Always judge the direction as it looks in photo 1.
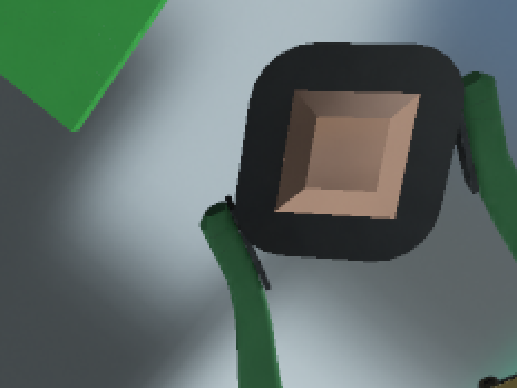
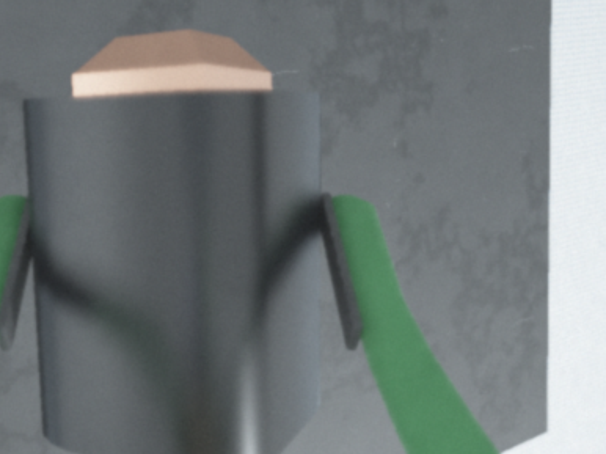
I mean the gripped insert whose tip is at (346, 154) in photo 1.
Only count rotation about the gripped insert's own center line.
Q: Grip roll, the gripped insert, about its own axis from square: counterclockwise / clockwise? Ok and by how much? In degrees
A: 31° clockwise
